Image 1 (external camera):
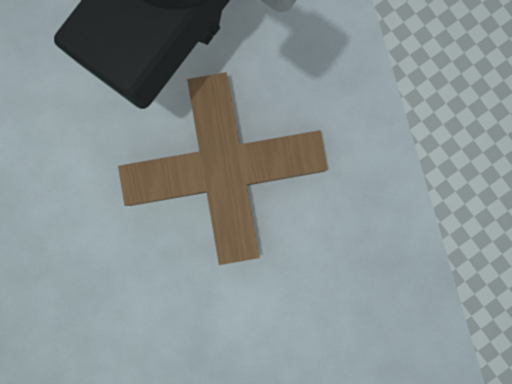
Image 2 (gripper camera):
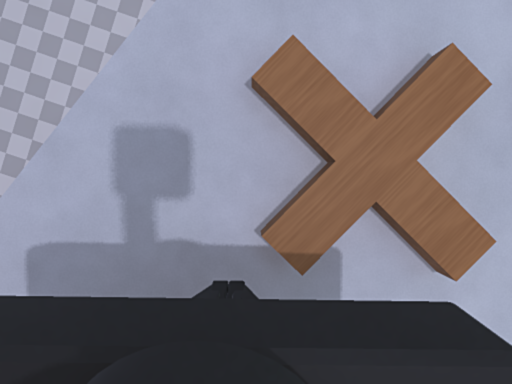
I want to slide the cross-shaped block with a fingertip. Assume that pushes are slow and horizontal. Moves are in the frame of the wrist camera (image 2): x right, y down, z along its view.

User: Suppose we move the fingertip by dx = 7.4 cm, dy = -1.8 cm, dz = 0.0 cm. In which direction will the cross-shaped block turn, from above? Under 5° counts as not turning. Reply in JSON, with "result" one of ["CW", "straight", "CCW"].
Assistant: {"result": "CCW"}

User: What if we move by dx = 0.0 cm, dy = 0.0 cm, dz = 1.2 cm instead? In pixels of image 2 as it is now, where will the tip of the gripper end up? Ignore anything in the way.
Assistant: [230, 284]

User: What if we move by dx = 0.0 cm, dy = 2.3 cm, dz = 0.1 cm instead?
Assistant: [228, 336]

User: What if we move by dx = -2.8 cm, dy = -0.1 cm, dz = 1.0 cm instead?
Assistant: [178, 282]
